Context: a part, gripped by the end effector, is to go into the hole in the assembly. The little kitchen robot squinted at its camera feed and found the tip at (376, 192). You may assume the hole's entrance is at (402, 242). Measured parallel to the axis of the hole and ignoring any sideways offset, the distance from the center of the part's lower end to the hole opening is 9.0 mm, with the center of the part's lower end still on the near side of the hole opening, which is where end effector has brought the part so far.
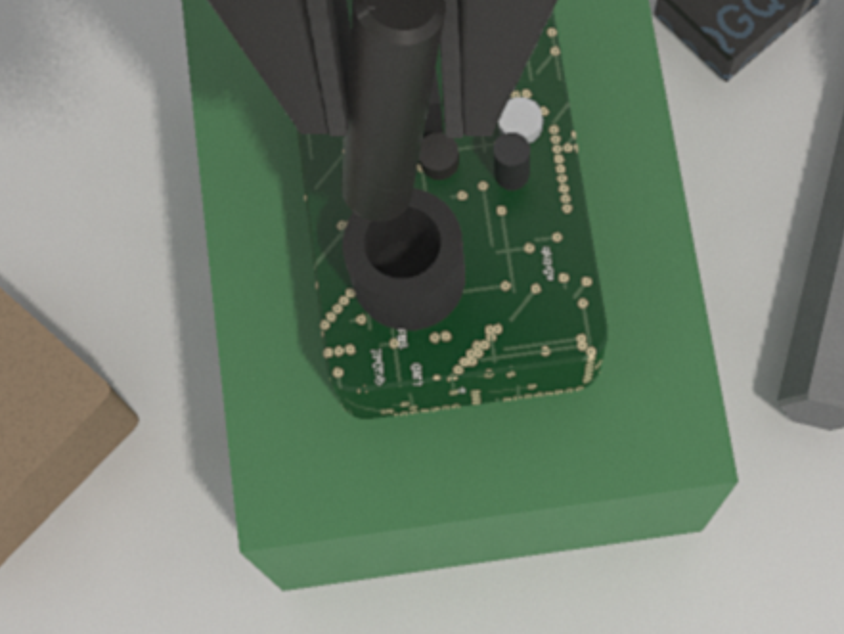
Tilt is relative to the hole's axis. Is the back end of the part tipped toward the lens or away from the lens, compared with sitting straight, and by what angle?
Toward the lens, 2°
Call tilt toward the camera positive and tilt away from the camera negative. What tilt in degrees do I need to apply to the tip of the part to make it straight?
+2°
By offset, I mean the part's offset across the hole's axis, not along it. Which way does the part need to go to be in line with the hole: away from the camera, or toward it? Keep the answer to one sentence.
It needs to go toward the camera.
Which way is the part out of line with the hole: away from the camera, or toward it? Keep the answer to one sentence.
It is out of line away from the camera.
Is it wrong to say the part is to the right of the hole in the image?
Yes
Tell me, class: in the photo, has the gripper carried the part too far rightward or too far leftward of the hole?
It has carried it too far leftward.
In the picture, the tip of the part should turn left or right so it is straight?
right
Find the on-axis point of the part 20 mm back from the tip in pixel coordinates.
(387, 106)
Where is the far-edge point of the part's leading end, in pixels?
(371, 166)
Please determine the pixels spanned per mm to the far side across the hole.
6.6
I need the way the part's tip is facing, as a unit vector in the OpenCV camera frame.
[-0.17, 0.18, 0.97]
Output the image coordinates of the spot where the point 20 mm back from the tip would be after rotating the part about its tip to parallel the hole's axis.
(357, 104)
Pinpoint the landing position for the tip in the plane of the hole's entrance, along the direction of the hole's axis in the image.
(383, 224)
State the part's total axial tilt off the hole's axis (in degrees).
10
